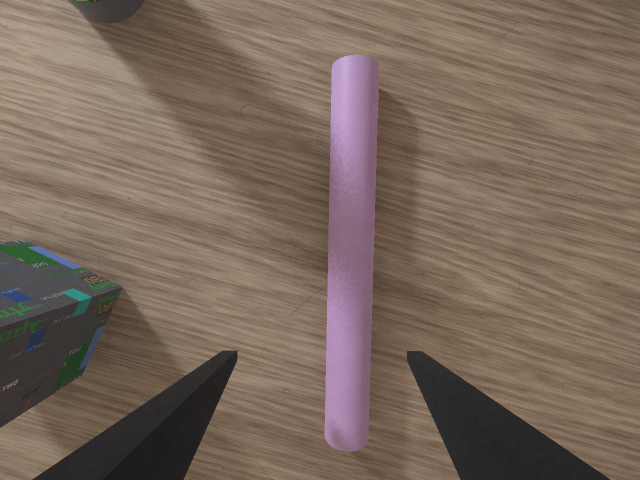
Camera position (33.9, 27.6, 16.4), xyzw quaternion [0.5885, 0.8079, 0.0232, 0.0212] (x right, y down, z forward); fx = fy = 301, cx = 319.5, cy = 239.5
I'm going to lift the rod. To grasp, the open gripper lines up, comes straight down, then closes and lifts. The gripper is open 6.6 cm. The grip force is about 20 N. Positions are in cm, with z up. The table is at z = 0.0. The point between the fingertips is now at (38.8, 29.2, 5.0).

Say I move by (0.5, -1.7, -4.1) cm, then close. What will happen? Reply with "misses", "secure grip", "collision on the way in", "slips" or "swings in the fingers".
collision on the way in

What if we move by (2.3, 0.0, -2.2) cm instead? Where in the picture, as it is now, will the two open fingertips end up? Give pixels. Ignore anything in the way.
(236, 378) and (377, 378)

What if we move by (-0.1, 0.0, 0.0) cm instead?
(238, 351) and (407, 352)

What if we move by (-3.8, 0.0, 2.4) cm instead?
(252, 273) and (469, 273)
